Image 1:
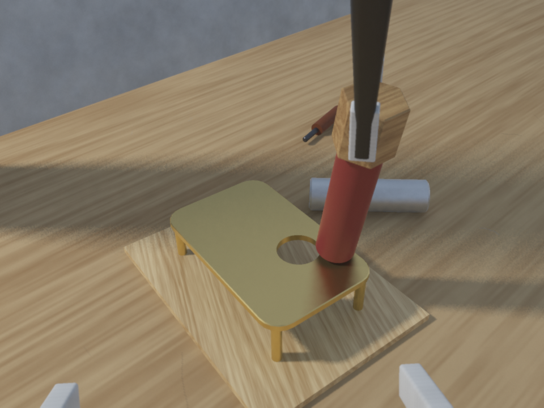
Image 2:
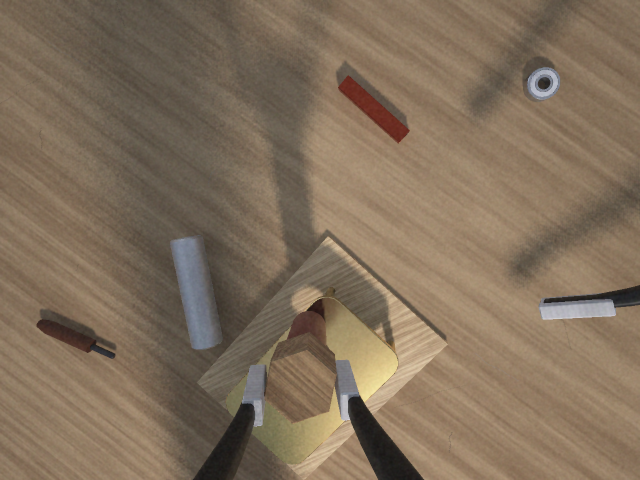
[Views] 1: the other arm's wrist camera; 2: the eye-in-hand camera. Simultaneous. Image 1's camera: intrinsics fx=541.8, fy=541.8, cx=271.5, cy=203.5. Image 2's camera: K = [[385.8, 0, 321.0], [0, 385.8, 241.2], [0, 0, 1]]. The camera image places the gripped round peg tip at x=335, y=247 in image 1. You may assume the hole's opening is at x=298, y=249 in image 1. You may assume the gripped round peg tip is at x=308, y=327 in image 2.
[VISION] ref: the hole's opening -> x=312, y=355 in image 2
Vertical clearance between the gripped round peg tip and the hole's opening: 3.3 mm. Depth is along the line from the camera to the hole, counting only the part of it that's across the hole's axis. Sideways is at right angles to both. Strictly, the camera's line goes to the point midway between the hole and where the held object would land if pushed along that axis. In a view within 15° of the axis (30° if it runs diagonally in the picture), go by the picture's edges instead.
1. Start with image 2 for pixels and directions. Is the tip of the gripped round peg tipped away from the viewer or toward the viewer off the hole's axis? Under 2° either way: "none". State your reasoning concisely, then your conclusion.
If it were straight, the gripped round peg would be seen about 23° from end-on
It's seen about 13° from end-on
Its tail end leans 23 - 13 = 10° toward the viewer, so its tip points away from the viewer
Answer: Away
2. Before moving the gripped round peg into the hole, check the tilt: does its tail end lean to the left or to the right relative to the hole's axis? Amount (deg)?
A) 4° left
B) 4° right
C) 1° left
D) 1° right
B
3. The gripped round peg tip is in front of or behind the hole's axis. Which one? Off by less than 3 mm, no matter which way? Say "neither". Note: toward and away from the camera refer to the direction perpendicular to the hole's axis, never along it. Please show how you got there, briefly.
Image 2: tip at x=308, y=327, hole at x=312, y=355
Image 1: tip at x=335, y=247, hole at x=298, y=249
Let g be the gap along the axis, d the offset away from image 2's camera, and s the offset to the right in image 2
s ≈ -7.9 mm
In image 2 it looks -12.9 mm out along the axis: 0.44 g + 0.9 d + 0.04 s = -12.9
In image 1 it looks 1.4 mm out along the axis: 0.74 g + 0.35 d - 0.57 s = 1.4
Solving: g = 3.1 mm, d = -15.5 mm
Answer: In front
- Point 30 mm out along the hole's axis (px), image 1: x=299, y=199
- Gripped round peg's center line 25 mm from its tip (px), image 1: x=345, y=211
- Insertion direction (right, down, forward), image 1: [0.02, 0.80, 0.61]
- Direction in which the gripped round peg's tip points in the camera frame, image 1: [-0.09, 0.68, 0.72]
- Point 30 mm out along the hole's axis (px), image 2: x=302, y=381
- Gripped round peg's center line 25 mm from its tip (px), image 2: x=307, y=339
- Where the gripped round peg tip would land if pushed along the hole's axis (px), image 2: x=309, y=325
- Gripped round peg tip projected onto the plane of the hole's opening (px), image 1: x=335, y=252
